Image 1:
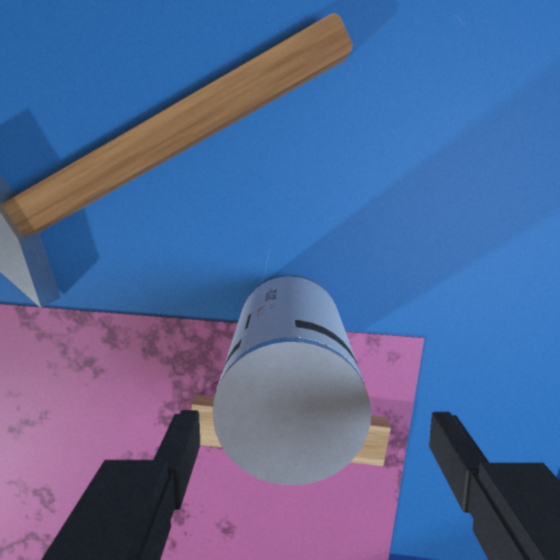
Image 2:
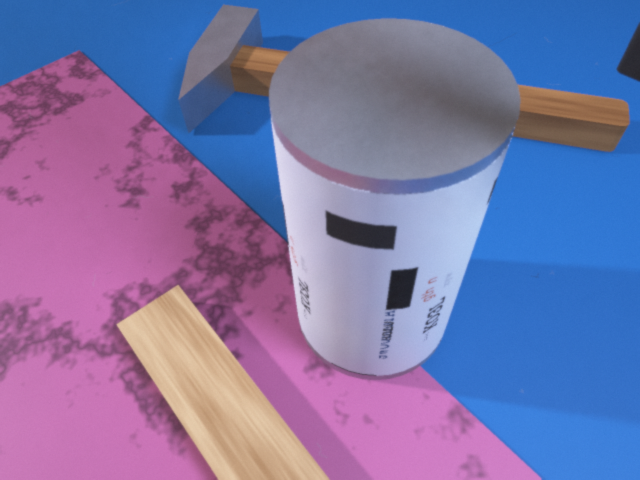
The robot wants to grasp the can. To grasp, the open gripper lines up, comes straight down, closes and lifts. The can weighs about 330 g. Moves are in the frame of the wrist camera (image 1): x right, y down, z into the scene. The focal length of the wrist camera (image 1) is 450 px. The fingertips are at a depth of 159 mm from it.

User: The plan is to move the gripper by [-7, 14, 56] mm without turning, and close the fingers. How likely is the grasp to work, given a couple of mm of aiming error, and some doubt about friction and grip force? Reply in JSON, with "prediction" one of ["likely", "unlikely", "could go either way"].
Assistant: {"prediction": "could go either way"}

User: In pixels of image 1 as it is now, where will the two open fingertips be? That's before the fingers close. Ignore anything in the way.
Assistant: [207, 417] and [376, 418]

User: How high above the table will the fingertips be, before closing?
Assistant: 97 mm

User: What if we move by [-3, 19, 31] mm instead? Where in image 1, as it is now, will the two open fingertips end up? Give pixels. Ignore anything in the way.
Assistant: [205, 448] and [397, 449]

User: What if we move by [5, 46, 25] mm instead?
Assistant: [222, 521] and [421, 522]

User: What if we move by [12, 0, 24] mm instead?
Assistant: [239, 408] and [439, 409]

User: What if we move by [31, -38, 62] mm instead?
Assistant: [284, 308] and [450, 308]
